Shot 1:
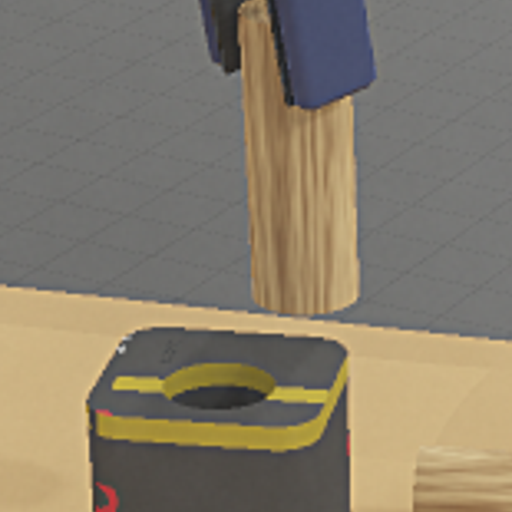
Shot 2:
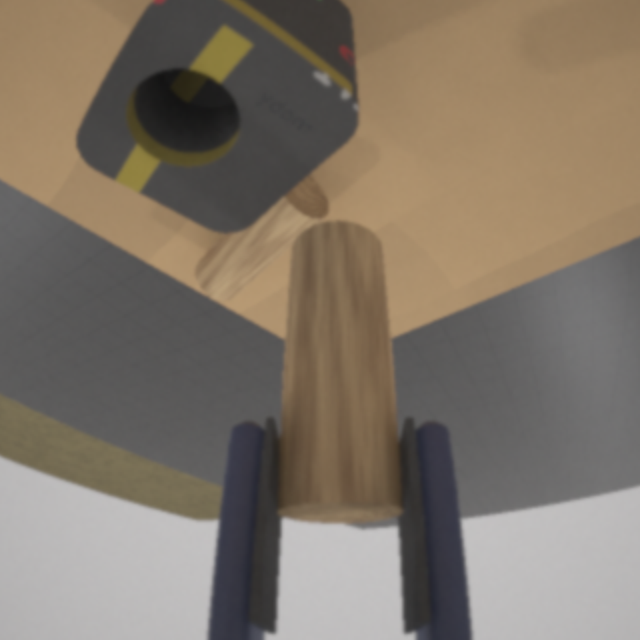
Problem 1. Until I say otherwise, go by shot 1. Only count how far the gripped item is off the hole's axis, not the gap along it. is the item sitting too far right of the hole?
yes
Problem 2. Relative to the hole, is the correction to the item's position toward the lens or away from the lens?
Toward the lens
